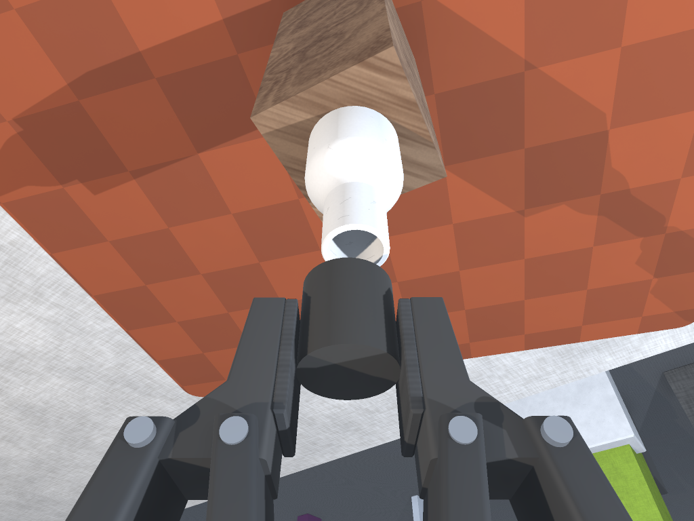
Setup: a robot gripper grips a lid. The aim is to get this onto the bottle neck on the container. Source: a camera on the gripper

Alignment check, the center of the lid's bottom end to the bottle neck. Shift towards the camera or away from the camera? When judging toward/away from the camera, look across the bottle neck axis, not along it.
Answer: towards

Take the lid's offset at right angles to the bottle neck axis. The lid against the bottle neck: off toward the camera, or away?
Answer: away

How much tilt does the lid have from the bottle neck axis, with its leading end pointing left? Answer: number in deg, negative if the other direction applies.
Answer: 0
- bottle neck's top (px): (355, 251)
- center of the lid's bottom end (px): (347, 288)
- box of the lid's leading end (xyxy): [303, 256, 391, 315]
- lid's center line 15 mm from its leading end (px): (348, 339)
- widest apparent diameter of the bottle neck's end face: 69 px
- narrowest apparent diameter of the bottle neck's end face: 50 px
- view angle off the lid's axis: 48°
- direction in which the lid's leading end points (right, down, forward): [-0.01, -0.70, 0.71]
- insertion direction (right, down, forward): [0.00, -0.70, 0.72]
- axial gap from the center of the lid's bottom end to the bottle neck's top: 10 mm
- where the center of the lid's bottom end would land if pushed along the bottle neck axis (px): (347, 259)
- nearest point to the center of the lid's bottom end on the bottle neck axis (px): (356, 279)
